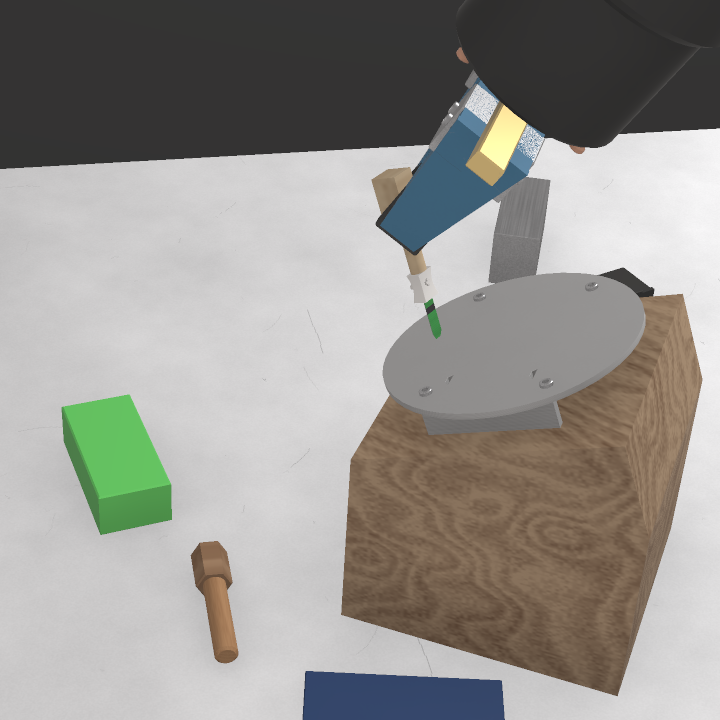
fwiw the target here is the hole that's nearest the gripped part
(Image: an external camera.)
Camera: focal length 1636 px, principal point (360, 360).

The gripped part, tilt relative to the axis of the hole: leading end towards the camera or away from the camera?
Towards
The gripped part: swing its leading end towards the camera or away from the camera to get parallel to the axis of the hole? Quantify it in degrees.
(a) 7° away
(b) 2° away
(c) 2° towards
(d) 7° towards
a
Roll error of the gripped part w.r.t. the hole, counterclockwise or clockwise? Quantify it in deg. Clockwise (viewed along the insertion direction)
Hard to tell from this view: probably between 34° clockwise and 2° clockwise. I'd look again from closer, or from another side.
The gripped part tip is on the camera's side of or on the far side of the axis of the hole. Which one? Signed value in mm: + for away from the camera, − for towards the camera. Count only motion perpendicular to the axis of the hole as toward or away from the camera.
+1.4
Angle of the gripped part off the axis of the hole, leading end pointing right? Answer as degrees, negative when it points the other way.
-1
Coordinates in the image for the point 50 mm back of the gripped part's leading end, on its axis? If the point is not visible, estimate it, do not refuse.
(395, 191)
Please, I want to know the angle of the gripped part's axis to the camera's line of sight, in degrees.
70°
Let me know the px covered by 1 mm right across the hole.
3.1
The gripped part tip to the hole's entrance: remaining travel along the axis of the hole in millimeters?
15.2 mm
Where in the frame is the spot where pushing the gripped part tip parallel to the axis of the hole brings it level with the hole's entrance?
(450, 377)
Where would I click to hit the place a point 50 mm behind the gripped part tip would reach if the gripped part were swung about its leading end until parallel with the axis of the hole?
(394, 198)
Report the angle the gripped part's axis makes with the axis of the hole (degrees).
7°
